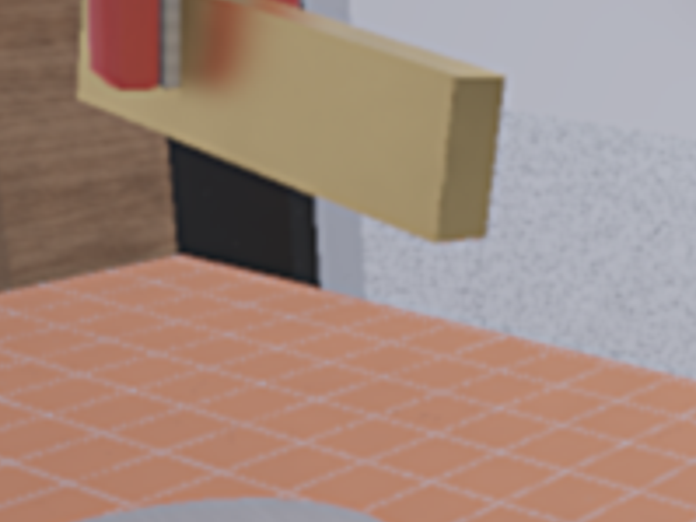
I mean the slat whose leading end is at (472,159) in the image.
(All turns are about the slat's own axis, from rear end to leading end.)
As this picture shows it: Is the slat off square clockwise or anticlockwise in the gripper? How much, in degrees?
4° clockwise

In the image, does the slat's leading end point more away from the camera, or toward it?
Toward
